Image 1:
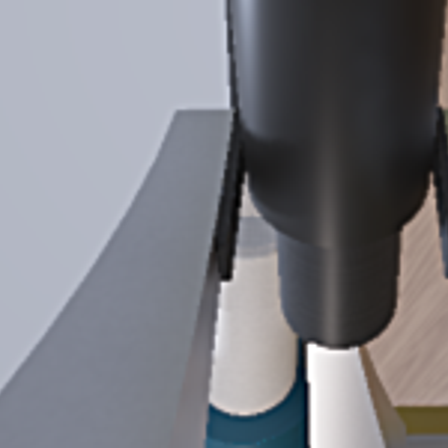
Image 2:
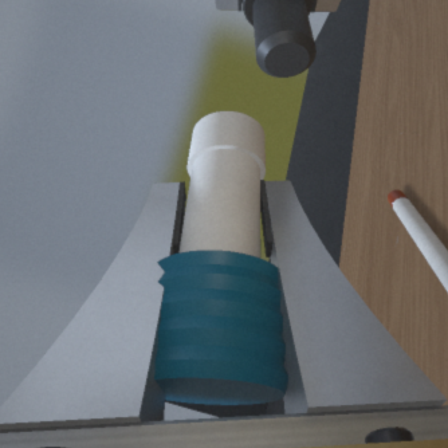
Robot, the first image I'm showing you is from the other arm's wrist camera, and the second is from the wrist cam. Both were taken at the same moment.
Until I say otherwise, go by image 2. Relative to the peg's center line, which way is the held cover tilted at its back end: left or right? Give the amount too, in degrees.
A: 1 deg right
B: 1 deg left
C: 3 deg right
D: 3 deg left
D
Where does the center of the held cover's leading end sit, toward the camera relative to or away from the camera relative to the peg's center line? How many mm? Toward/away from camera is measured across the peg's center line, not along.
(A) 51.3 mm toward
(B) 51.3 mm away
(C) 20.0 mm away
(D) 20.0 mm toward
C
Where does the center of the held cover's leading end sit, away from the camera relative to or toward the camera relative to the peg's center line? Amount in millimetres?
away, 20.0 mm
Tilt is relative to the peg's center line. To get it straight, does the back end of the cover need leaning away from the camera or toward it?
Away from the camera
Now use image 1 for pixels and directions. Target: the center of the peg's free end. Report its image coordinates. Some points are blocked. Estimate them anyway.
[339, 304]
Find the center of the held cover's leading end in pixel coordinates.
[248, 207]
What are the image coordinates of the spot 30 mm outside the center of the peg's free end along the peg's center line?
[339, 424]
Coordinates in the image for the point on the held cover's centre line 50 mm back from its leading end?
[247, 402]
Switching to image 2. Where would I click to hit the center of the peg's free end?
[286, 60]
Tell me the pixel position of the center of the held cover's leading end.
[229, 136]
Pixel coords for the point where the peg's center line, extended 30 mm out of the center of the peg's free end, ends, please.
[302, 162]
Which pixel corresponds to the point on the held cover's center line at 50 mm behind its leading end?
[213, 335]
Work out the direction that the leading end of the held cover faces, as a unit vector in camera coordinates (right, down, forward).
[0.03, -0.72, 0.69]
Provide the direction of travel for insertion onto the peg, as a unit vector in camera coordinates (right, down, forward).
[-0.03, -0.78, 0.63]
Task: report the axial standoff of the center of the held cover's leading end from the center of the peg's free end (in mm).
6.6 mm
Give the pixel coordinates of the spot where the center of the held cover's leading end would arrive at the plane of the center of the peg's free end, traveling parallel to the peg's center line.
[229, 118]
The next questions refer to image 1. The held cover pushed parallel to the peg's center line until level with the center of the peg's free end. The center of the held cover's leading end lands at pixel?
[245, 177]
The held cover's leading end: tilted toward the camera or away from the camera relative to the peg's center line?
away
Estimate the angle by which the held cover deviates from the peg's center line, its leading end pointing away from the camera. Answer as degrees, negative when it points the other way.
4
